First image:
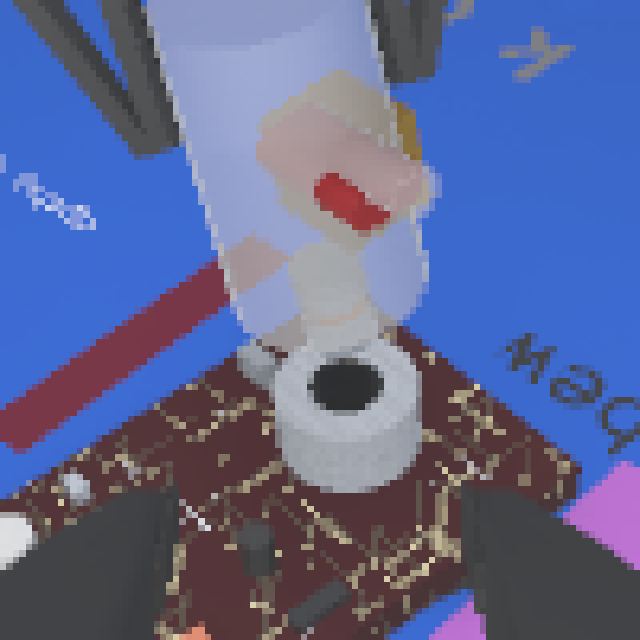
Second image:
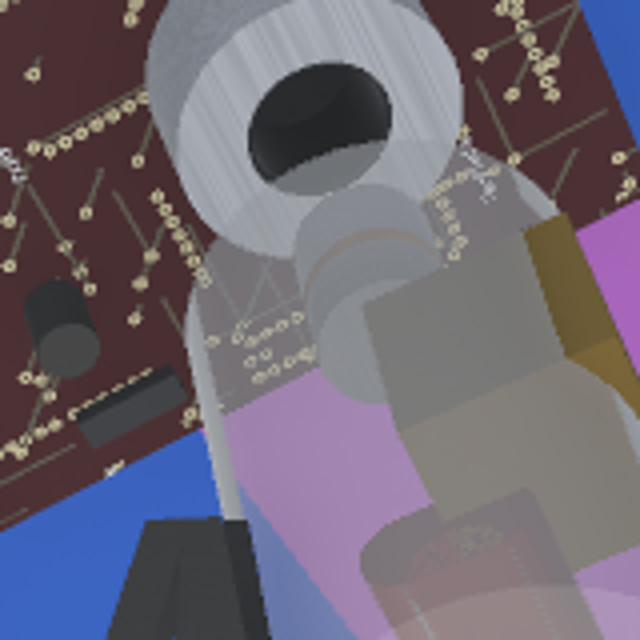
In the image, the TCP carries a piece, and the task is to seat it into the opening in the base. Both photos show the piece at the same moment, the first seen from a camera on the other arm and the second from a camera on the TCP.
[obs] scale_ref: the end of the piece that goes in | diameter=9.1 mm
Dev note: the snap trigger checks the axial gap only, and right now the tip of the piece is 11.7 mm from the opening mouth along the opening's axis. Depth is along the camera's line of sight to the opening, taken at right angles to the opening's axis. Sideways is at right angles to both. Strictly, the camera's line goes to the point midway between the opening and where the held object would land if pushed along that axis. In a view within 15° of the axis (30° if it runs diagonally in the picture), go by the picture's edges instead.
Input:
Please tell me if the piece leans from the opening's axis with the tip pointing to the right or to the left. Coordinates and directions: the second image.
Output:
Right
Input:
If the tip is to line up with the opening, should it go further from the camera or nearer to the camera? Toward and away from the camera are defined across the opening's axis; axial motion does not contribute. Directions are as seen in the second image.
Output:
Nearer
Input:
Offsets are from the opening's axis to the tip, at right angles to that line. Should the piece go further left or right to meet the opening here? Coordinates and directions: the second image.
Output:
right
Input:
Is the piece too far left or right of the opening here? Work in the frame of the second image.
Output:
left
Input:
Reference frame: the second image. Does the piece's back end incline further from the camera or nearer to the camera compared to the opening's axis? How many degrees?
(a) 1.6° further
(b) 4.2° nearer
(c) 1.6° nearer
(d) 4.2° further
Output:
b
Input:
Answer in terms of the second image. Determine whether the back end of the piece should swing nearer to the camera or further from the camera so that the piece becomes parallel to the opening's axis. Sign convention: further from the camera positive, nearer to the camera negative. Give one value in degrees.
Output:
+4.2
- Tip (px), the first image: (343, 334)
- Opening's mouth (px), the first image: (345, 385)
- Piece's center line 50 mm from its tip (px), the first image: (259, 14)
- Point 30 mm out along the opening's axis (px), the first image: (331, 216)
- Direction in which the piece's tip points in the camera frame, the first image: [0.19, 0.61, 0.77]
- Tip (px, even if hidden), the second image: (361, 242)
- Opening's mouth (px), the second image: (319, 130)
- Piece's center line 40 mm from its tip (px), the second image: (467, 607)
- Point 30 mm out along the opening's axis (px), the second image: (445, 364)
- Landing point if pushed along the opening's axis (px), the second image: (316, 157)
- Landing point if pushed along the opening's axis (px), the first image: (348, 396)
